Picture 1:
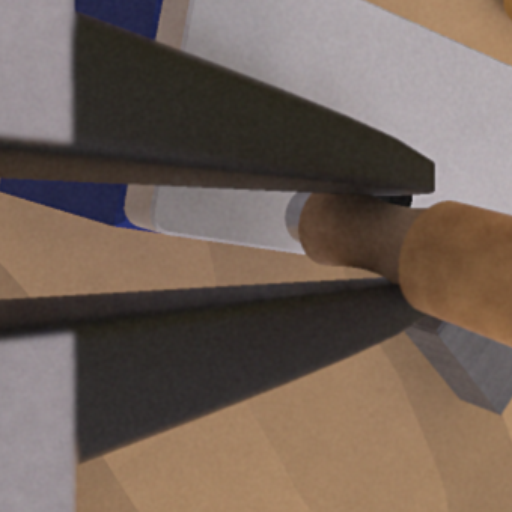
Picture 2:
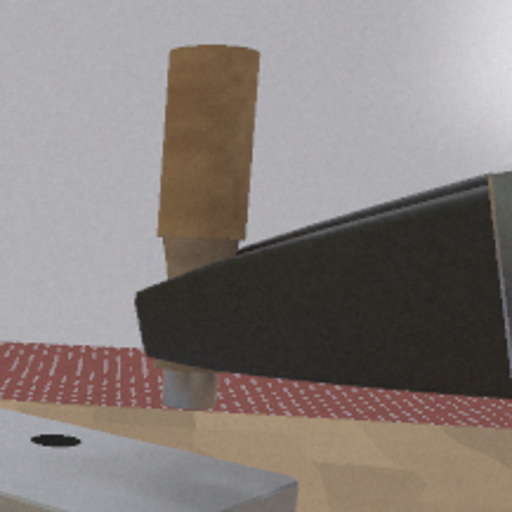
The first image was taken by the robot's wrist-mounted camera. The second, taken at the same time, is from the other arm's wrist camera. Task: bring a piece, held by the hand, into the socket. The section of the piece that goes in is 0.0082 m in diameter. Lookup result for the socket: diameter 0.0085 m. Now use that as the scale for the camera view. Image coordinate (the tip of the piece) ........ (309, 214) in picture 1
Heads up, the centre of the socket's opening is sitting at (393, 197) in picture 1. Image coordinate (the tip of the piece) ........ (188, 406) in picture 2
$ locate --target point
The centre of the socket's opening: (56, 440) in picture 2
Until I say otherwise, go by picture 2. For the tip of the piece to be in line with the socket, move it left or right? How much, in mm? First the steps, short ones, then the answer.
Tip at (188, 406), socket at (56, 440)
Gap along the axis ≈ 9.0 mm
Pushed straight in, it lands at (184, 461)
Its miss has a component of 129.5 px right
Scale that way ≈ 6.28 px/mm
Offset = 129.5 / 6.28 = 20.6 mm
Answer: left, 20.6 mm
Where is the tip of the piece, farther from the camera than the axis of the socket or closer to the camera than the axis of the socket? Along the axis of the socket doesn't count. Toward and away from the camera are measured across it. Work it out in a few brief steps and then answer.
Picture 2: tip at (188, 406), socket at (56, 440)
Picture 1: tip at (309, 214), socket at (393, 197)
Let g be the gap along the axis, d the offset away from picture 2's camera, and s the offset to the right in picture 2
s ≈ 20.6 mm
In picture 2 it looks 6.4 mm out along the axis: 0.97 g + 0.25 d - 0.01 s = 6.4
In picture 1 it looks 4.0 mm across the axis (down is positive): 0.85 d + 0.53 s = 4.0
Solving: g = 8.9 mm, d = -8.1 mm
Answer: closer
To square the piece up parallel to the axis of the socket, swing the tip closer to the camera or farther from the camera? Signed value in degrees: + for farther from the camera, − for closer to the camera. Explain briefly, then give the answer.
If it were straight, the piece would be seen about 78° from end-on
It's seen about 83° from end-on
Its tail end leans 83 - 78 = 5° farther from the camera, so its tip points closer to the camera
Answer: 5
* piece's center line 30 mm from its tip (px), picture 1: (469, 265)
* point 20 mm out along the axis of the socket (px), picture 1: (481, 210)
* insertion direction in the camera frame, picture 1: [-0.70, -0.13, 0.70]
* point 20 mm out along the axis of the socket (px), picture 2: (61, 321)
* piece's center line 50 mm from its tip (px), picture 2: (212, 73)
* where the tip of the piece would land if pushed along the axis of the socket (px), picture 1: (273, 207)
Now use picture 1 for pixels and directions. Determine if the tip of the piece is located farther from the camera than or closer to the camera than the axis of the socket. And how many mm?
closer, 21.7 mm
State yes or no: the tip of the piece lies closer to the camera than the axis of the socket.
yes
